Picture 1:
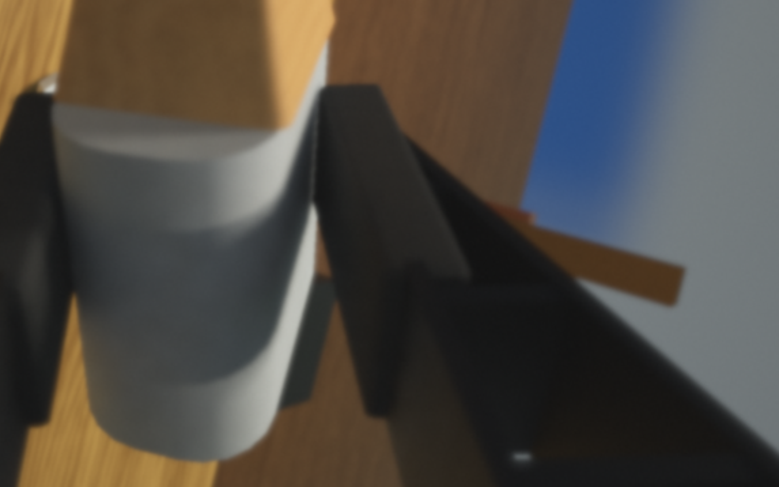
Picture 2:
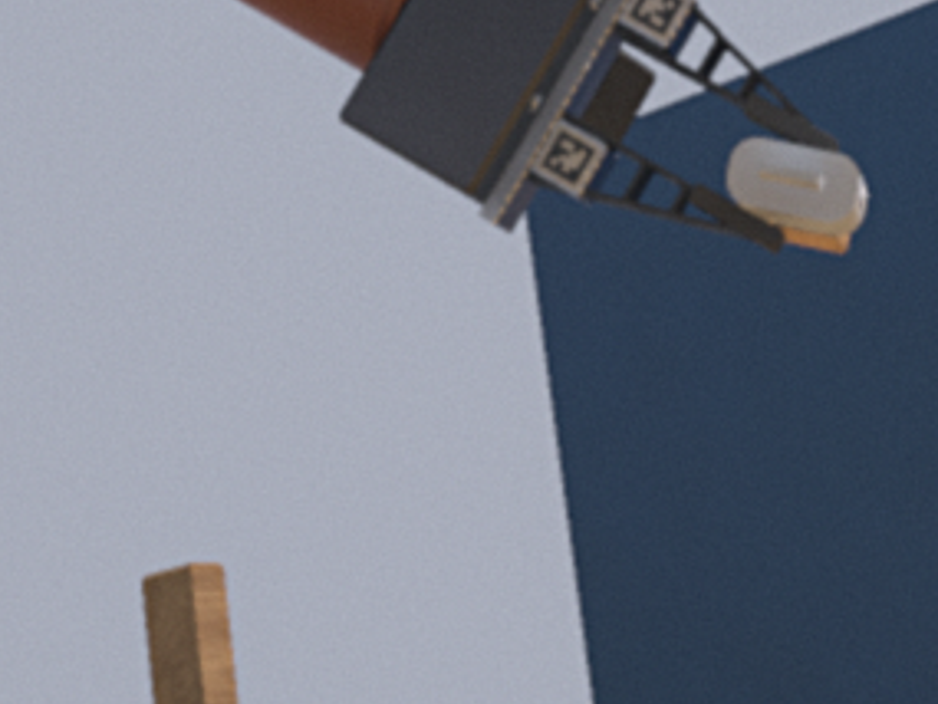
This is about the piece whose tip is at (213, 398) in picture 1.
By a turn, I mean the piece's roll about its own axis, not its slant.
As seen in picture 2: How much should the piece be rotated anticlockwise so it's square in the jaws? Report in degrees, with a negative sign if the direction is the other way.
-17.8

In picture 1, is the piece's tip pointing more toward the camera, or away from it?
Away
